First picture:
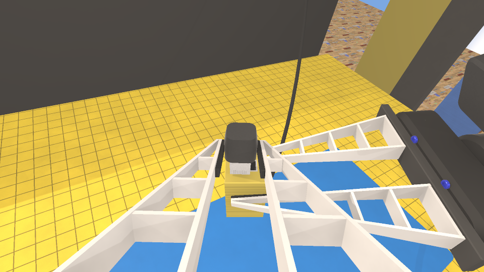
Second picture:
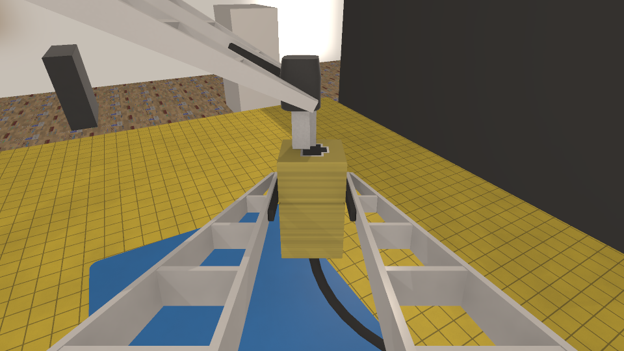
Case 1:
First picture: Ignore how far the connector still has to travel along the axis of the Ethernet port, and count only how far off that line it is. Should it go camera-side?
No.

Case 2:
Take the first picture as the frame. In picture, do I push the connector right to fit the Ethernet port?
Yes

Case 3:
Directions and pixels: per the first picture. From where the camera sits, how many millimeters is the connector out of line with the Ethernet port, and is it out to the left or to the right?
3 mm, to the left

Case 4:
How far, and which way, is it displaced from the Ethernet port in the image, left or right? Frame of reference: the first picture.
3 mm left
